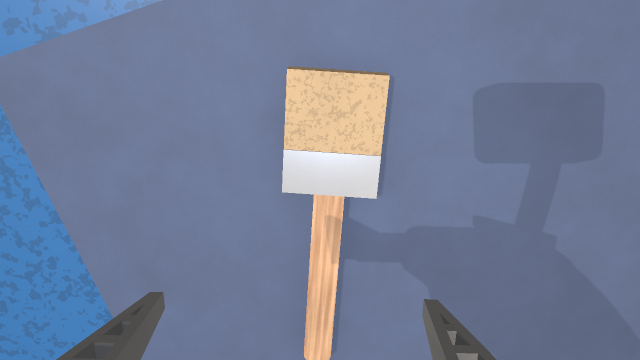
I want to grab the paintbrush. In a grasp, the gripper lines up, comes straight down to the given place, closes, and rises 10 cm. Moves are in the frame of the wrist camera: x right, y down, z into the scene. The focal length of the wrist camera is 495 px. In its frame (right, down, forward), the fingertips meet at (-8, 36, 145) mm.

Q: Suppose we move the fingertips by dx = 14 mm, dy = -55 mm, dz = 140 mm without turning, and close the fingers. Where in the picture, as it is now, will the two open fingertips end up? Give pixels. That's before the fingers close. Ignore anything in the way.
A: (265, 145) and (397, 148)

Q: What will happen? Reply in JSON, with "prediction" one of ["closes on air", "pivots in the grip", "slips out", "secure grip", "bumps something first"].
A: {"prediction": "secure grip"}

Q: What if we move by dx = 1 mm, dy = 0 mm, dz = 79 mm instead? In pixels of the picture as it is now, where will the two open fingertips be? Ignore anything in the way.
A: (219, 258) and (388, 262)

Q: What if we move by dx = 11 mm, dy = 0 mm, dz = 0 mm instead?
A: (200, 300) and (459, 307)
